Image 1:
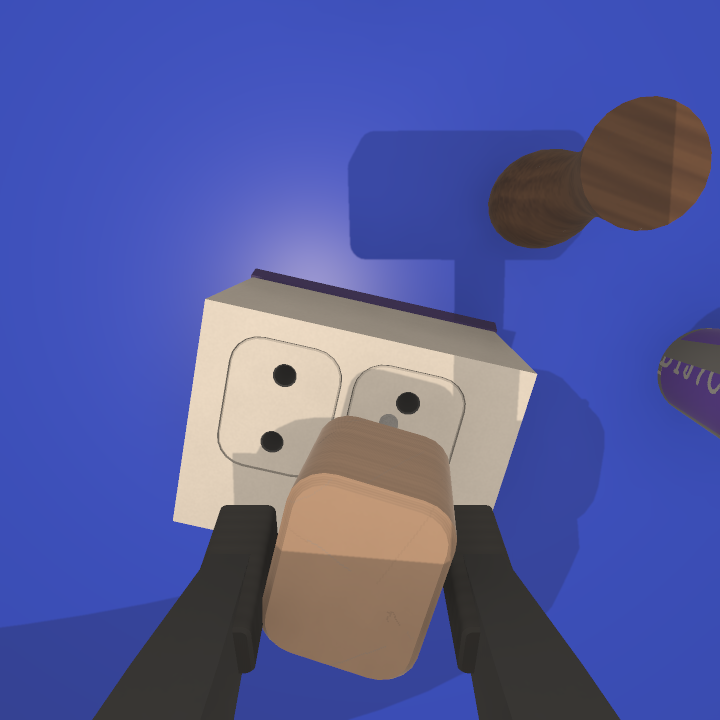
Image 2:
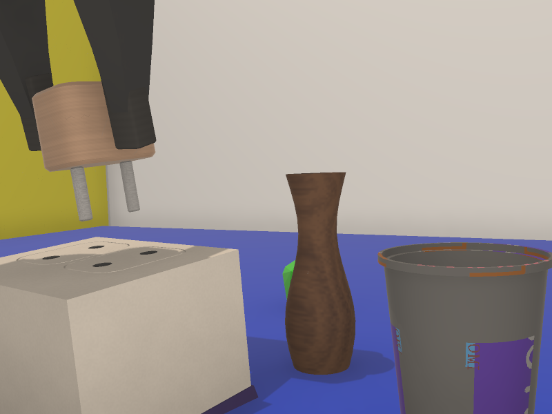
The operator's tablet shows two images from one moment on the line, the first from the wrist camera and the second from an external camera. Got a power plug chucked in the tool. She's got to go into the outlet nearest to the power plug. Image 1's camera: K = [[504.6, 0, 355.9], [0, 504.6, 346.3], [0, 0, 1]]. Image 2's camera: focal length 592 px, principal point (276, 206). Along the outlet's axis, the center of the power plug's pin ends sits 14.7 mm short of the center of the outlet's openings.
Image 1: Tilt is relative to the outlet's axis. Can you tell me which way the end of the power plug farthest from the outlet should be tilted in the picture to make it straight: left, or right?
Right

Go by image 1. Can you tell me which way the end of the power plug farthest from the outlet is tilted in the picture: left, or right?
Left

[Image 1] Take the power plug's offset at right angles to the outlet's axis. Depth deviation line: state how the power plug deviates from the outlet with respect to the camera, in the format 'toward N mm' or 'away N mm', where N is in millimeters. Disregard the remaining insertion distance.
toward 1.3 mm

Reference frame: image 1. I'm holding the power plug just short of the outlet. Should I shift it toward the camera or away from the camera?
I should shift it away from the camera.

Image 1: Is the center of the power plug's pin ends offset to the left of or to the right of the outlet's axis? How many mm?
5.4 mm left

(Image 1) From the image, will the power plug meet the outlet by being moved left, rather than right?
No

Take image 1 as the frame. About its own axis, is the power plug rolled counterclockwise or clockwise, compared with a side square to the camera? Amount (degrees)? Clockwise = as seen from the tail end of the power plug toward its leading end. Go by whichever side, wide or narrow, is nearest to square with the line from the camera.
4° clockwise

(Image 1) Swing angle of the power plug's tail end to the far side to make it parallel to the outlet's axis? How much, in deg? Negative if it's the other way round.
1

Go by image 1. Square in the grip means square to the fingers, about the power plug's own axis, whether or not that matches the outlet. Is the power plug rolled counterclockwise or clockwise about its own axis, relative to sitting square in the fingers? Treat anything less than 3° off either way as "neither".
Clockwise
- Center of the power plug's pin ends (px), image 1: (378, 458)
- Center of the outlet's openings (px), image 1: (399, 436)
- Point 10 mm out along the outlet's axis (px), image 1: (400, 453)
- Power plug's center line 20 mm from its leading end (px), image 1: (369, 503)
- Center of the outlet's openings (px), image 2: (126, 258)
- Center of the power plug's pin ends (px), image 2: (111, 215)
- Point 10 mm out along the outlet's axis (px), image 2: (122, 229)
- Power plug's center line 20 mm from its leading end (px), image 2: (100, 158)
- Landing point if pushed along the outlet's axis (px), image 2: (116, 257)
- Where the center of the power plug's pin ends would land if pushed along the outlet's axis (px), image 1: (378, 432)

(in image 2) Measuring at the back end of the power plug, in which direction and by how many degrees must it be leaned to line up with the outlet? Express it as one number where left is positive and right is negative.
-3°
